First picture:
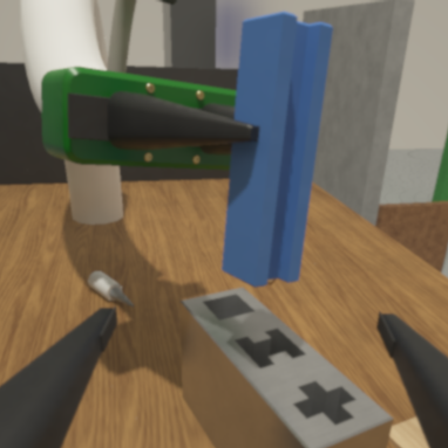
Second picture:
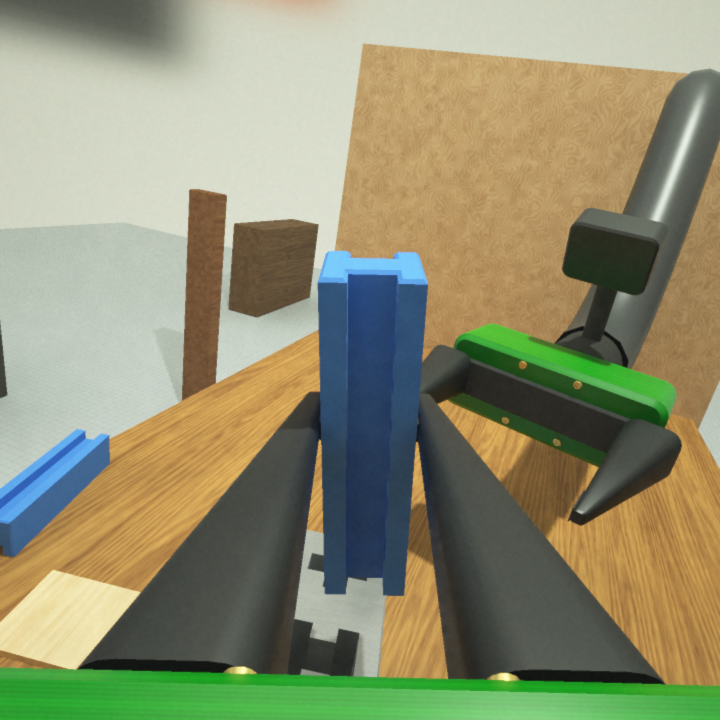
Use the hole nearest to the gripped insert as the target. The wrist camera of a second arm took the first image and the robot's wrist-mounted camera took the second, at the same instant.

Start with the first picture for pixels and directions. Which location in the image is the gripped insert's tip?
(259, 276)

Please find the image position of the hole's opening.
(269, 347)

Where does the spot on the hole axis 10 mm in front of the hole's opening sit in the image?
(270, 332)

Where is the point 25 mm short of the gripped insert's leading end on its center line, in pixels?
(264, 228)

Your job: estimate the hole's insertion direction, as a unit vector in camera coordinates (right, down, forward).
[-0.04, 0.89, 0.45]

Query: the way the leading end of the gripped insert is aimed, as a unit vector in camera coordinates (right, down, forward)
[-0.09, 0.95, 0.30]

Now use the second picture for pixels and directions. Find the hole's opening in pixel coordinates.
(319, 655)

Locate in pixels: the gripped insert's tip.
(364, 565)

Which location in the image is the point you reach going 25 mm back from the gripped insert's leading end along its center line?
(365, 514)

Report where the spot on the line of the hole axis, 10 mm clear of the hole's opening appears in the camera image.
(322, 637)

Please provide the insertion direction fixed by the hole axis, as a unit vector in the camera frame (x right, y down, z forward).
[-0.15, 0.92, 0.35]

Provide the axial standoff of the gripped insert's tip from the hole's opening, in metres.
0.0475

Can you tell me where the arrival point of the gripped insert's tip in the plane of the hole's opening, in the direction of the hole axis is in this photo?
(346, 656)

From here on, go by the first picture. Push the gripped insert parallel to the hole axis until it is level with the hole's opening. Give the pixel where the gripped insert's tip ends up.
(254, 354)

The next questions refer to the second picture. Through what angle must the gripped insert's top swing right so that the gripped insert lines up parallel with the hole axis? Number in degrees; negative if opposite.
7.2

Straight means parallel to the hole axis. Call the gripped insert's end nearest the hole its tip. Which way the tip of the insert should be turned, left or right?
It should be turned to the left.

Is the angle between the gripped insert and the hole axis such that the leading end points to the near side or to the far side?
Far side

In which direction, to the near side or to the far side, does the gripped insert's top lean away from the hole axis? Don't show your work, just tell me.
Near side

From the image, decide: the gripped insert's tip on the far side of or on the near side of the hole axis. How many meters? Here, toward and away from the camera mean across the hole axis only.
0.0021 m to the far side

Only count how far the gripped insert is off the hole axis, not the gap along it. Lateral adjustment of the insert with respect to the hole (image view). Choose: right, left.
Left

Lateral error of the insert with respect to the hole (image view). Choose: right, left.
Right

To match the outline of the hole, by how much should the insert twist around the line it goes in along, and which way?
Clockwise, 6.3°.

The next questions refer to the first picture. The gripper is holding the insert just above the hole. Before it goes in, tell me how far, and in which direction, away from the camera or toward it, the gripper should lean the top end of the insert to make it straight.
9.5 degrees, toward the camera

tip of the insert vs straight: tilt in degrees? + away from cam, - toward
-9.5°
